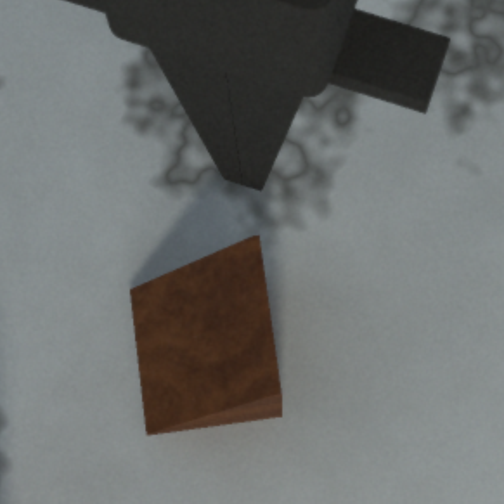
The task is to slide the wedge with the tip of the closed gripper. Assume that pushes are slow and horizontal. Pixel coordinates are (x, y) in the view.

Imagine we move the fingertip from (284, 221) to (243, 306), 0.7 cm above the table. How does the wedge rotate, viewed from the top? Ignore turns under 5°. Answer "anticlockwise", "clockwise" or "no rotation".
no rotation
